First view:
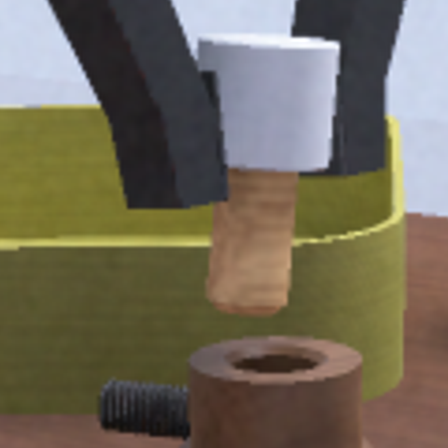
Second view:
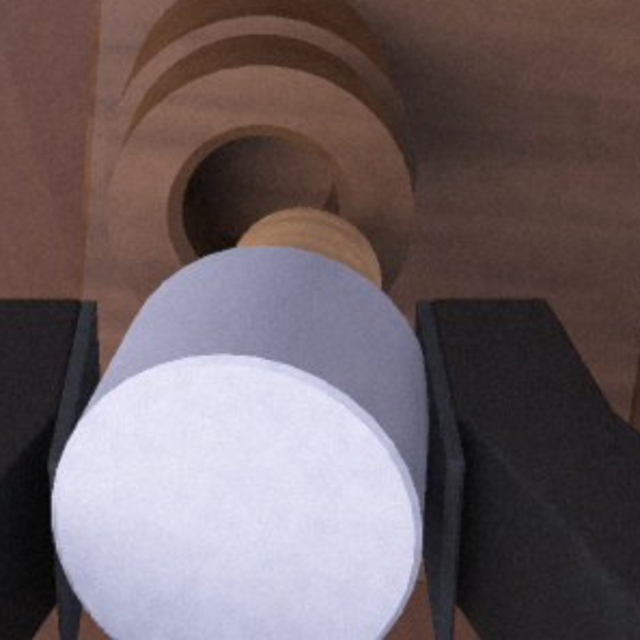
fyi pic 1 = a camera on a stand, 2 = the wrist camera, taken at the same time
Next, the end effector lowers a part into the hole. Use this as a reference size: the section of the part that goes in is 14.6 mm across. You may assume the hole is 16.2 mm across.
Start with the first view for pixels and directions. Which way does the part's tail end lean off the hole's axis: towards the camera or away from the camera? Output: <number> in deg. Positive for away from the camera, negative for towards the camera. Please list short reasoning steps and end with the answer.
If it were straight, the part would be seen about 75° from end-on
It's seen about 81° from end-on
Its tail end leans 81 - 75 = 6° away from the camera, so its tip points towards the camera
So: 6
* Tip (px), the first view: (245, 310)
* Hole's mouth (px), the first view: (275, 359)
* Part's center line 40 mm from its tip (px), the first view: (264, 88)
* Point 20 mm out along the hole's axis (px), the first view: (275, 251)
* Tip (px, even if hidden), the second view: (306, 273)
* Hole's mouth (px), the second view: (260, 215)
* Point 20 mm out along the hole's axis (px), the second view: (260, 282)
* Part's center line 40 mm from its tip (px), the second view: (250, 469)
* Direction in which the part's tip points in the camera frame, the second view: [0.13, -0.26, 0.96]
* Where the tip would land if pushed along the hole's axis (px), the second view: (304, 242)
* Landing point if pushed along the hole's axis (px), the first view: (246, 360)
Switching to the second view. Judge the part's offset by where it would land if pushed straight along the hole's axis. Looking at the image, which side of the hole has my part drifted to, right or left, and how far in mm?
Right, 4.4 mm
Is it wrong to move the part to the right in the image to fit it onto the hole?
Yes
